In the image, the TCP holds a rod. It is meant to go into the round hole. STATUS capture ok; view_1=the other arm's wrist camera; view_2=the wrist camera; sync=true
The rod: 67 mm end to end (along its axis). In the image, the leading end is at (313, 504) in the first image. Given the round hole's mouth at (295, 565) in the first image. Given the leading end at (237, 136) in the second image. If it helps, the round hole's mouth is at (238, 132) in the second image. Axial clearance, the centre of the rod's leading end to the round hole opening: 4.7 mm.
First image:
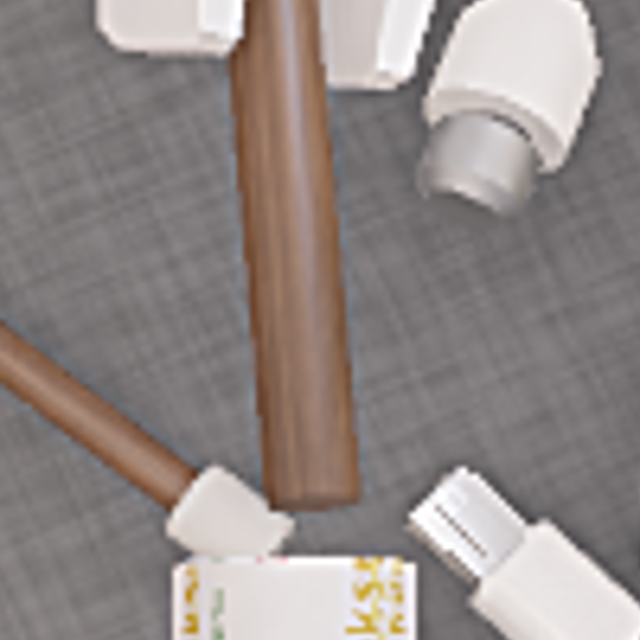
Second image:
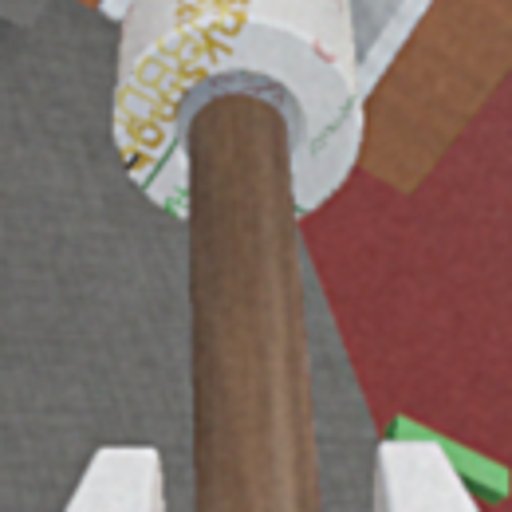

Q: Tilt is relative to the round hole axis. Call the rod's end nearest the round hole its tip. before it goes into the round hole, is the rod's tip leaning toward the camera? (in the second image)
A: yes

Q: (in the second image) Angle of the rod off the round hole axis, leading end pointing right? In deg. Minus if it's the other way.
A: -2

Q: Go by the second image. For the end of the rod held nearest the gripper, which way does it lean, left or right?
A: right

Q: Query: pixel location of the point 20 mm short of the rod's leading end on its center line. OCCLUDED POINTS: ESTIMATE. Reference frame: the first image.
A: (292, 257)

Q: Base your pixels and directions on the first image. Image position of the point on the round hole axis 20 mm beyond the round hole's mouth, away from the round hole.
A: (295, 316)

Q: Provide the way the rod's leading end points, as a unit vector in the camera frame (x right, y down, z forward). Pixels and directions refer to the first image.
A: [0.09, 1.00, -0.04]

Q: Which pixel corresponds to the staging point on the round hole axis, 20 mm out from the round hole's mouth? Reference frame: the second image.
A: (240, 293)

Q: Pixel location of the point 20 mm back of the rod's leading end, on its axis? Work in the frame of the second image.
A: (248, 331)

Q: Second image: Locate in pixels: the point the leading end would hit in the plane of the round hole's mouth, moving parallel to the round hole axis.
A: (237, 102)

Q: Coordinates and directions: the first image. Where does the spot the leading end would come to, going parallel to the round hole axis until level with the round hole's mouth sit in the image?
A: (313, 563)

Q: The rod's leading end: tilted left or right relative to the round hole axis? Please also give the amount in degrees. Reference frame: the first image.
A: 5 degrees right

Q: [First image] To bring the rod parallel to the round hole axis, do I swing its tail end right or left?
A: right
